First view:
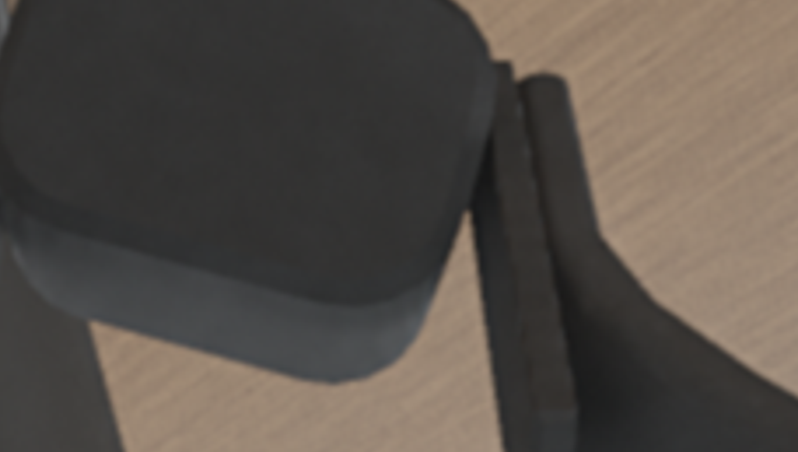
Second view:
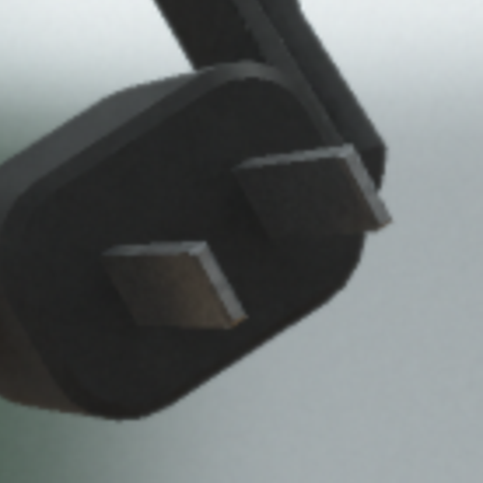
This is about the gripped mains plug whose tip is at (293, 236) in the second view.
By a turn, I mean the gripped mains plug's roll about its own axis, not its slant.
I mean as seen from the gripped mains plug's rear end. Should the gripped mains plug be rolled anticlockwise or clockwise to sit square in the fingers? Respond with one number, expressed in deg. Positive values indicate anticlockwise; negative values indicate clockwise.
16
